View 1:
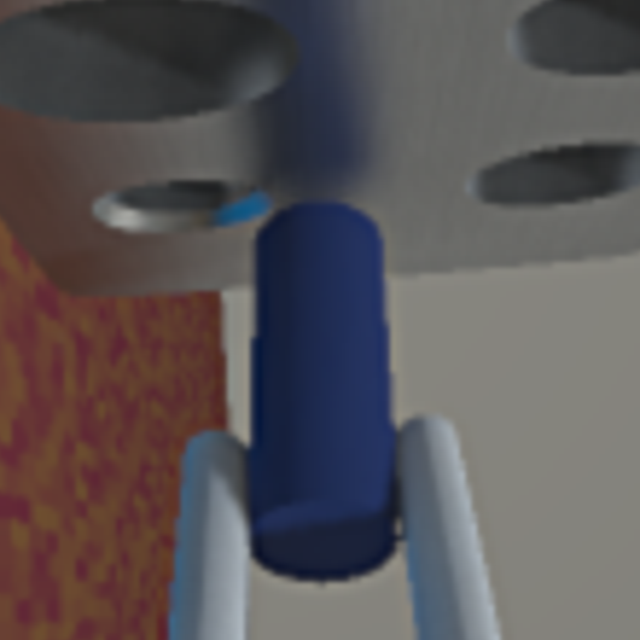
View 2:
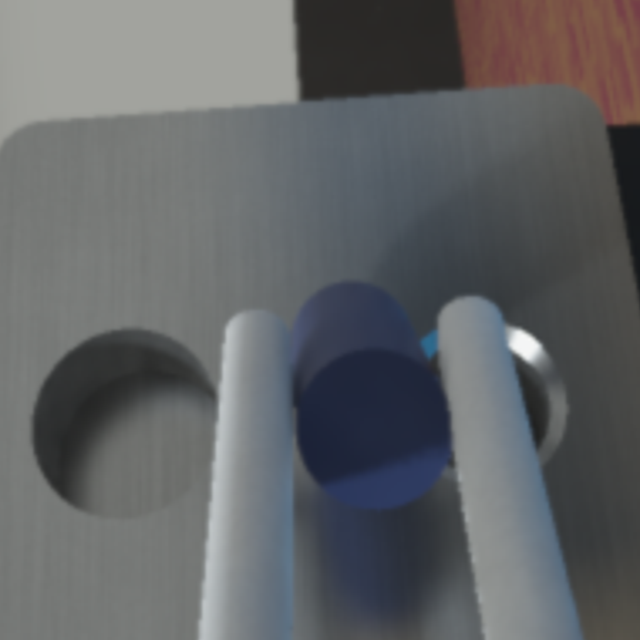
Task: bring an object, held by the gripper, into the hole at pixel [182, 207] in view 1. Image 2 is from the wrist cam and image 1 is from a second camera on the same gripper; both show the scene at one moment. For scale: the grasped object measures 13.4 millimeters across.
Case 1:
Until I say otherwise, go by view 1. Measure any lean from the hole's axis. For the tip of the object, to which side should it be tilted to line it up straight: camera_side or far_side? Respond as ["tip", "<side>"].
["tip", "camera_side"]

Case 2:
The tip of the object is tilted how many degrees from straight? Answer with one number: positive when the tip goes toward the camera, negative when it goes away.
-30°

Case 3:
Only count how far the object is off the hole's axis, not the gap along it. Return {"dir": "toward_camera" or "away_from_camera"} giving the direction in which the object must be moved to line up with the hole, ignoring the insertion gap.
{"dir": "toward_camera"}

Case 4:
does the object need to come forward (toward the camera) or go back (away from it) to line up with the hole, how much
forward, 6 mm

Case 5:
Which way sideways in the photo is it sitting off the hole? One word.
right

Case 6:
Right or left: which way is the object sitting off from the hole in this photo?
right

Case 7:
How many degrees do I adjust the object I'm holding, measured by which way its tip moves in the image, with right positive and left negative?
-4°

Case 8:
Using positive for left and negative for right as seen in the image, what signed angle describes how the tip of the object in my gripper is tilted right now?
-4°
